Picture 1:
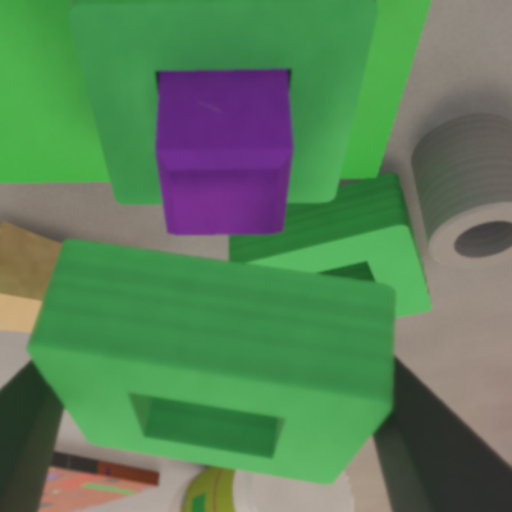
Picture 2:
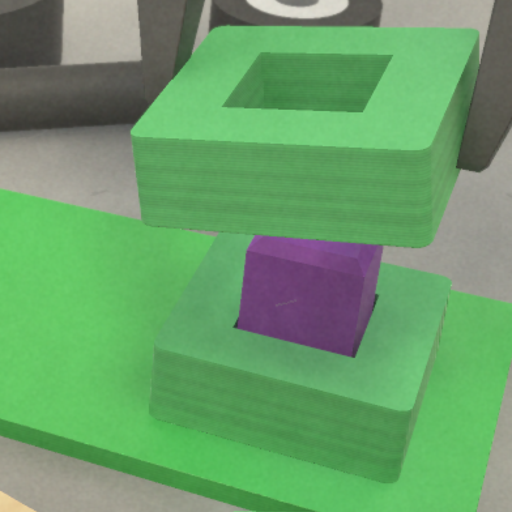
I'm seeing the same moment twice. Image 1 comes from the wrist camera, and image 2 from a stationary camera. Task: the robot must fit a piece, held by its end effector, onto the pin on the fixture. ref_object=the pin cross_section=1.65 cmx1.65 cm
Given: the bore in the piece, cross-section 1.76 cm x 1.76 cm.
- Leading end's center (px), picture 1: [224, 333]
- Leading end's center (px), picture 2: [314, 170]

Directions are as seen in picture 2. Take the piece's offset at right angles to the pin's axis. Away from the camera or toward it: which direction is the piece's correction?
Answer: Away from the camera.

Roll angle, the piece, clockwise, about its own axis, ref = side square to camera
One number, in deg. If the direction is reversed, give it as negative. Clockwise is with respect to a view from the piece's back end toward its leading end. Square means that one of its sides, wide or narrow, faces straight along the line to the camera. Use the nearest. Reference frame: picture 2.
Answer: 15.8
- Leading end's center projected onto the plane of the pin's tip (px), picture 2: [301, 257]
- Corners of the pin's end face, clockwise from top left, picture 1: [169, 170], [279, 168], [272, 234], [177, 235]
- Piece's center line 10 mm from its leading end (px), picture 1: [210, 405]

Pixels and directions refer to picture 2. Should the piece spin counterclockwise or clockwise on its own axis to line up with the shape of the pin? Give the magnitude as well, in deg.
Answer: 1.2 deg counterclockwise

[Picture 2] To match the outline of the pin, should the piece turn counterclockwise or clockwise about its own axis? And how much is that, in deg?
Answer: 1.2 deg counterclockwise
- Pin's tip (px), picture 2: [319, 225]
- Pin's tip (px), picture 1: [224, 204]

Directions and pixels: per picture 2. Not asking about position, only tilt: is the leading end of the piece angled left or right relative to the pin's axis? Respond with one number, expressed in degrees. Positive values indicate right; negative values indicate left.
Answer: 9.9

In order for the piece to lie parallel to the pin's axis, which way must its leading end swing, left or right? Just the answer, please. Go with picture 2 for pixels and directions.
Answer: Left
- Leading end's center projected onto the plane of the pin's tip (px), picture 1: [223, 247]
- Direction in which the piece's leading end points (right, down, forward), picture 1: [0.17, -0.87, 0.46]

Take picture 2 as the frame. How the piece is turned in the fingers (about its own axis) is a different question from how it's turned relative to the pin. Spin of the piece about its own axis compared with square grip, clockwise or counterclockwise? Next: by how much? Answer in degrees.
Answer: 0.1 deg counterclockwise
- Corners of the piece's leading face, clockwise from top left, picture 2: [222, 107], [481, 117], [430, 250], [137, 226]

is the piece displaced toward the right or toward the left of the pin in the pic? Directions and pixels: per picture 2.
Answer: toward the left

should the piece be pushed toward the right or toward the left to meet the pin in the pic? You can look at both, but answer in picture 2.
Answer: toward the right
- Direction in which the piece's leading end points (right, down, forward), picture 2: [0.18, 0.87, 0.45]

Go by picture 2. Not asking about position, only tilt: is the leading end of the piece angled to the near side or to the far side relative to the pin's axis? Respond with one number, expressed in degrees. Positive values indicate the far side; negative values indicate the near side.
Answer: -0.4

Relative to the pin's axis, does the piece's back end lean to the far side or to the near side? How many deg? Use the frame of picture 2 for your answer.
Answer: 0.4 deg to the far side
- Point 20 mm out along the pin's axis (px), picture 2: [337, 99]

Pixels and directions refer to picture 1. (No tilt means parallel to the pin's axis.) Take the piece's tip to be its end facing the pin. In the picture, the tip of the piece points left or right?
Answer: right
